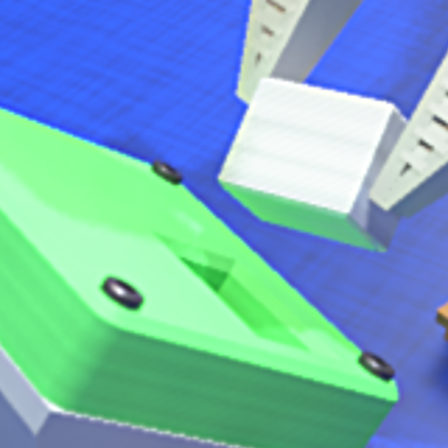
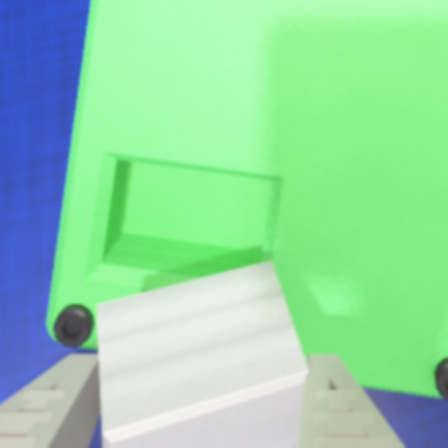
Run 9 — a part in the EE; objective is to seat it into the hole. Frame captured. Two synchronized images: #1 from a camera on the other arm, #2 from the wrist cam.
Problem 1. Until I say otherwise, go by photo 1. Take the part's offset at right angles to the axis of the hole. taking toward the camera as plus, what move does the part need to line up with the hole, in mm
+7.7 mm
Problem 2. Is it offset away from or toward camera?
Away
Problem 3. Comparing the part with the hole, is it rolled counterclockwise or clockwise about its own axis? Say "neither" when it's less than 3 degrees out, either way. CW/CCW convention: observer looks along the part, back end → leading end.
Counterclockwise
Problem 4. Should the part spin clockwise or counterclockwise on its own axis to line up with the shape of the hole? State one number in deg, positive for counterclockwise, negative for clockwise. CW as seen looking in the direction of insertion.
-8
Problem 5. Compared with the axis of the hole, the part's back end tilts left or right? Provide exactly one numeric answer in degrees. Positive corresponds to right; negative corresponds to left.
-10
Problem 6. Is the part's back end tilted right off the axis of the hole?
No
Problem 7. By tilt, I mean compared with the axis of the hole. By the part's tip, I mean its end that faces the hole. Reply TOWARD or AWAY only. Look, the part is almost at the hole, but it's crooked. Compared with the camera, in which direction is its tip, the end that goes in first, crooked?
TOWARD
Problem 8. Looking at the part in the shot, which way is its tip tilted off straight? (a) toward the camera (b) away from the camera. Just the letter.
a
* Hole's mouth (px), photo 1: (246, 295)
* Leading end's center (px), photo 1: (300, 219)
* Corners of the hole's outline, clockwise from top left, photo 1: (165, 240), (236, 263), (330, 352), (259, 332)
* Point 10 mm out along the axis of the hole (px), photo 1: (279, 245)
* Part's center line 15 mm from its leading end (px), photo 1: (334, 139)
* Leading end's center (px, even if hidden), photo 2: (187, 323)
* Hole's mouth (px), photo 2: (184, 228)
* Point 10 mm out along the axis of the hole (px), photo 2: (170, 262)
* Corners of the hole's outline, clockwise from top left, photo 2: (112, 164), (270, 186), (255, 292), (97, 270)
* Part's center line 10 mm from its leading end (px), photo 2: (198, 382)
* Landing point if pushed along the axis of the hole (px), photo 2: (204, 268)
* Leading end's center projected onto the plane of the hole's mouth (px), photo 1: (255, 289)
